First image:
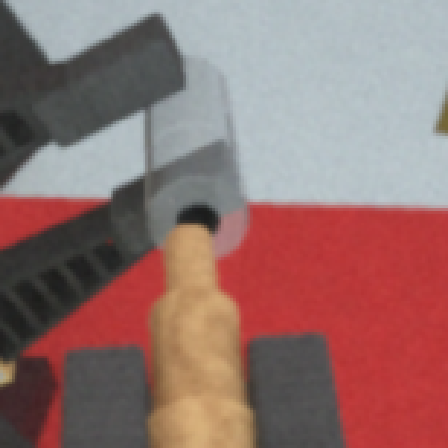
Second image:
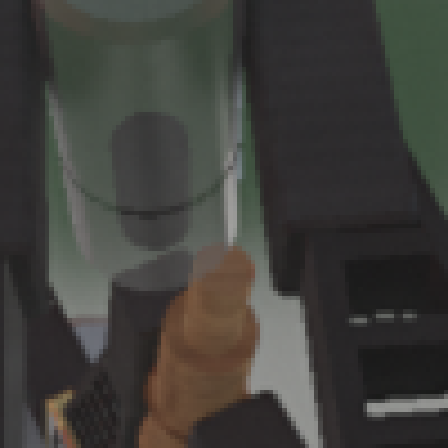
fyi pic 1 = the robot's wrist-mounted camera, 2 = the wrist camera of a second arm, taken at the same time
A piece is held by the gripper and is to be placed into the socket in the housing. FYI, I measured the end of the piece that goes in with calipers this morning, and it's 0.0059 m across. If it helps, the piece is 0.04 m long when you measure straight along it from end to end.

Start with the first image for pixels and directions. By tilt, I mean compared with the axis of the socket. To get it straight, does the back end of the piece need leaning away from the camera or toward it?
Toward the camera
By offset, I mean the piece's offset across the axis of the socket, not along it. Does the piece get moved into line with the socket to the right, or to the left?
right
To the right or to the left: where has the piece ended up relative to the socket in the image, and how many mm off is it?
To the left, 1.4 mm
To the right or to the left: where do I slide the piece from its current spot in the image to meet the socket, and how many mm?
To the right, 1.4 mm
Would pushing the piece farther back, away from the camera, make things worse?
No
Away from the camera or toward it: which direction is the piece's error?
Toward the camera.
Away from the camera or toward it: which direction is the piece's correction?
Away from the camera.
